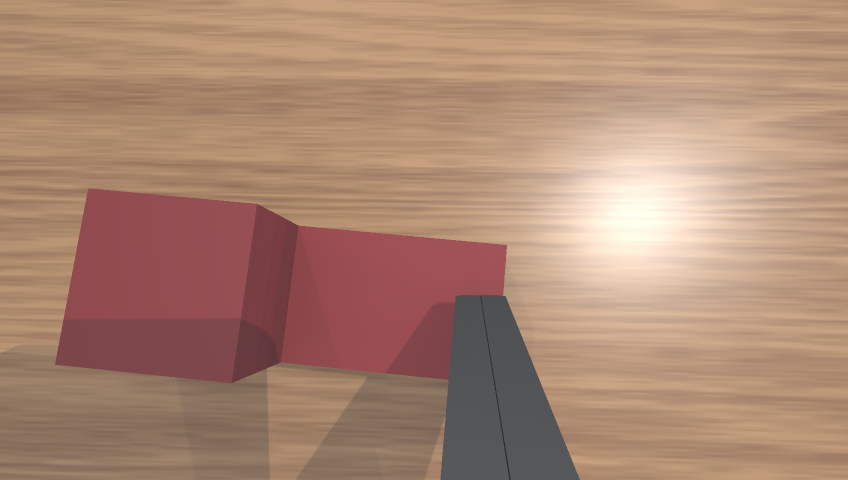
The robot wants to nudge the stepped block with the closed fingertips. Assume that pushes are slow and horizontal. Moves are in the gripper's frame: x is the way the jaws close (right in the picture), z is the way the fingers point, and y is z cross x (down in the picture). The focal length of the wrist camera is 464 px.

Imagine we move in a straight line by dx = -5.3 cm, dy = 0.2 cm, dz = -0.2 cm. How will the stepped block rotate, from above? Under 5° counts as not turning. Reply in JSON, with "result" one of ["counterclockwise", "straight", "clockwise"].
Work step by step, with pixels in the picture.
The push goes from [478, 310] to [246, 320].
In the picture, it goes mostly left.
The center of mass is at [267, 291].
The push's line passes below the center of mass.
Pushing left, below the center of mass, turns it clockwise.
Answer: {"result": "clockwise"}

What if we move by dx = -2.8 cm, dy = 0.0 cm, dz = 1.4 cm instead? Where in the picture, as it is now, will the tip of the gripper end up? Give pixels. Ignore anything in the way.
[364, 275]
